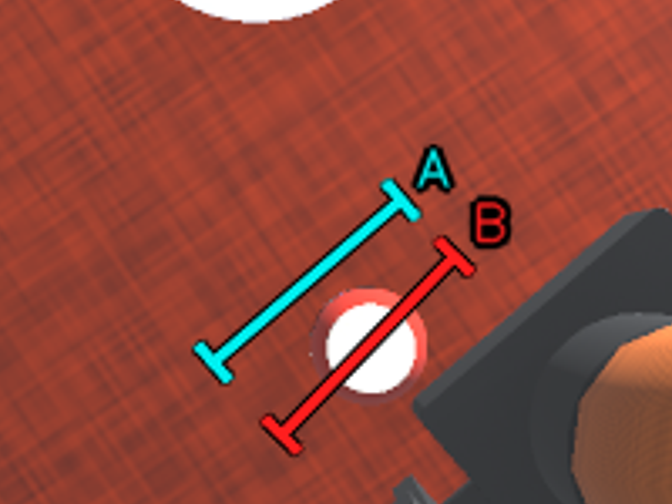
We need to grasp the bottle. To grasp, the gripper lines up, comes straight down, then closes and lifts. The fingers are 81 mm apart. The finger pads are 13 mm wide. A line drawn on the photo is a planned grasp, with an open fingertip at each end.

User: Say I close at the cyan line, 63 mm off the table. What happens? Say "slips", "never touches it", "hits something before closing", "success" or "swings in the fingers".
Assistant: never touches it
